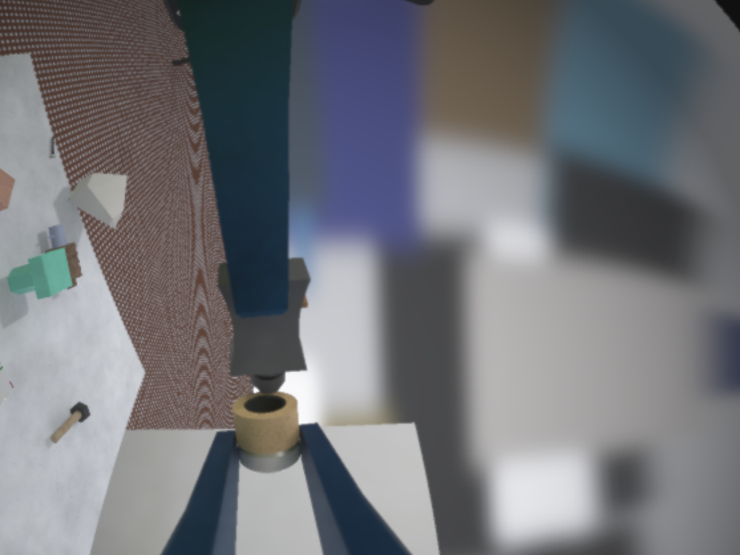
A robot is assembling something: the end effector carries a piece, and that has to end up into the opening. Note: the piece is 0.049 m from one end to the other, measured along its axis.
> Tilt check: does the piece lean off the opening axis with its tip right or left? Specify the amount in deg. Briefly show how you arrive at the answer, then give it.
Tip at (268, 384)
30 mm back along its center line: (265, 319)
If it were straight, that would be at (262, 308)
The difference has a component of 2.0 px right
At about 2.85 px/mm, that's 2.0 / 2.85 = 0.7 mm
Its back end leans asin(0.7 / 30) = 1° that way, so its tip points left
Answer: 1° left
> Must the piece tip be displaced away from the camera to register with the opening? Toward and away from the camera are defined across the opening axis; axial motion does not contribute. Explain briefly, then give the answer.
Tip at (268, 384), opening at (265, 403)
Gap along the axis ≈ 2.8 mm
Pushed straight in, it lands at (269, 391)
Its miss has a component of 12.1 px away from the camera
Scale that way ≈ 1.07 px/mm
Offset = 12.1 / 1.07 = 11.3 mm
Answer: No
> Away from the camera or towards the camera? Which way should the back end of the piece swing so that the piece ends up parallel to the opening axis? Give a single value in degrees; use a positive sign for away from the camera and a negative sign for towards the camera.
21
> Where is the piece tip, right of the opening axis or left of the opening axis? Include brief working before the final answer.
Tip at (268, 384), opening at (265, 403)
Gap along the axis ≈ 2.8 mm
Pushed straight in, it lands at (269, 391)
Its miss has a component of 5.2 px right
Scale that way ≈ 2.64 px/mm
Offset = 5.2 / 2.64 = 2.0 mm
Answer: Right
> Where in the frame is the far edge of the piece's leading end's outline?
(267, 376)
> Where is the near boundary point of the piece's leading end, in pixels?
(269, 393)
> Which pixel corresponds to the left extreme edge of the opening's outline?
(245, 405)
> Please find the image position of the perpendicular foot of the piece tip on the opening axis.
(264, 396)
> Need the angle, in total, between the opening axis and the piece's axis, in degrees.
21
